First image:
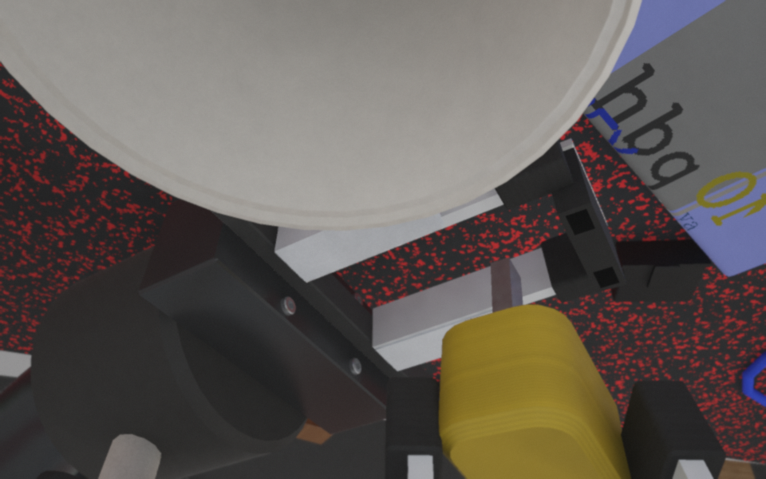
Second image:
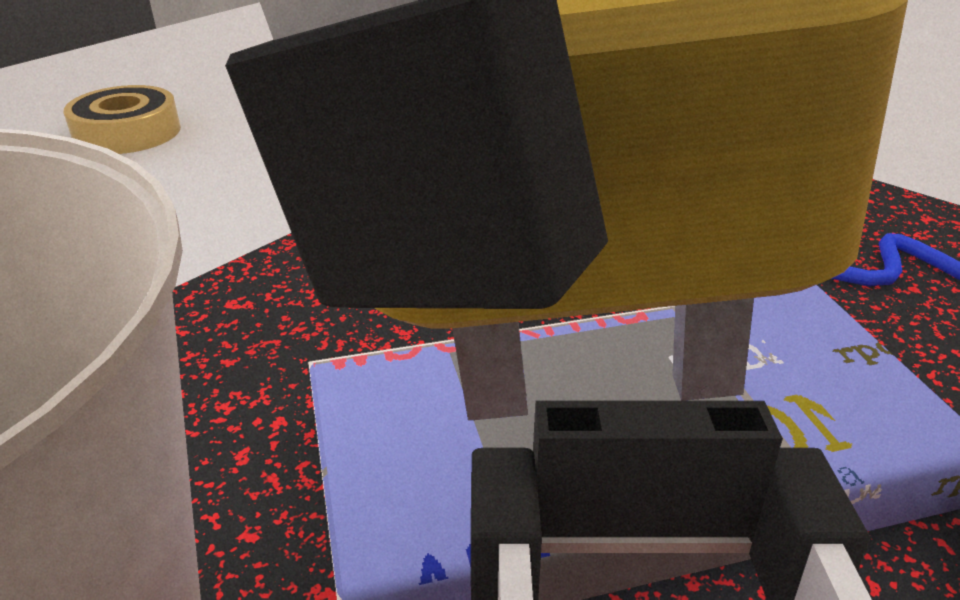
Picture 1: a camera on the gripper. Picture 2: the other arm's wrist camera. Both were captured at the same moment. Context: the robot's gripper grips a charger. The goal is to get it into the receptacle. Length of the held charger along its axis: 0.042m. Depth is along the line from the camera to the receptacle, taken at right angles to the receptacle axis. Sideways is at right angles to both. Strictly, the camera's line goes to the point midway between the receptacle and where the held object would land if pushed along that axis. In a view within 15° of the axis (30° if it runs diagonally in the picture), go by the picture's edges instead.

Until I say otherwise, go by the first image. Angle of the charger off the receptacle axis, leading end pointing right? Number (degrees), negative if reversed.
3
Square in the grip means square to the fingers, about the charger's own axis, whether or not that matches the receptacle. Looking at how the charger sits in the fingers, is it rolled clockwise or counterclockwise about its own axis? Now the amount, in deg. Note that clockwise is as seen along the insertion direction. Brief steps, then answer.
Across its leading end, its midline runs from (516, 304) to (534, 299)
Square in the fingers, that would run from (516, 301) to (534, 302)
So it's rolled about 29° counterclockwise
=> Counterclockwise, 29°
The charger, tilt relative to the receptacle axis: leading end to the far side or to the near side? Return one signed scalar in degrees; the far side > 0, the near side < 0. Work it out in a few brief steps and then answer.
If it were straight, the charger would be seen about 53° from end-on
It's seen about 47° from end-on
Its tail end leans 53 - 47 = 6° to the near side, so its leading end points to the far side
=> 6
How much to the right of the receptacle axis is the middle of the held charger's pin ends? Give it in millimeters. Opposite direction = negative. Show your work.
Leading end at (525, 302), receptacle at (594, 251)
Gap along the axis ≈ 16.8 mm
Pushed straight in, it lands at (515, 245)
Its miss has a component of 75.0 px left
Scale that way ≈ 4.4 px/mm
Offset = 75.0 / 4.4 = 17.0 mm
=> -17.0
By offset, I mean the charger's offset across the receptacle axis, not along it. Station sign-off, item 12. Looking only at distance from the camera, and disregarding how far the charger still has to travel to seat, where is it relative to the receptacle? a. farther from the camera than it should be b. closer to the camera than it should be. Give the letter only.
b
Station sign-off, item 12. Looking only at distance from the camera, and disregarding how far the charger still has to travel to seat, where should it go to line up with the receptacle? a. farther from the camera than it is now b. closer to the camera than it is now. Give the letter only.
a
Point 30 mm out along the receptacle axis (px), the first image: (626, 361)
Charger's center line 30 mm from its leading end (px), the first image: (537, 426)
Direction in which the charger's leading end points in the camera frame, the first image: [0.11, -0.66, 0.74]
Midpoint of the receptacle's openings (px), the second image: (655, 419)
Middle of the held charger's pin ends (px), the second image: (601, 398)
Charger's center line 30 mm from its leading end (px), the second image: (593, 129)
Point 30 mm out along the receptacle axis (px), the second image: (688, 219)
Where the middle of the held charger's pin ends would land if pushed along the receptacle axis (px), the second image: (589, 507)
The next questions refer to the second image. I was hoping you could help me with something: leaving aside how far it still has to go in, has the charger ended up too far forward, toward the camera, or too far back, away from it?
forward
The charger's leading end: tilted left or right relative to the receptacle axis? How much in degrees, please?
Right, 6°
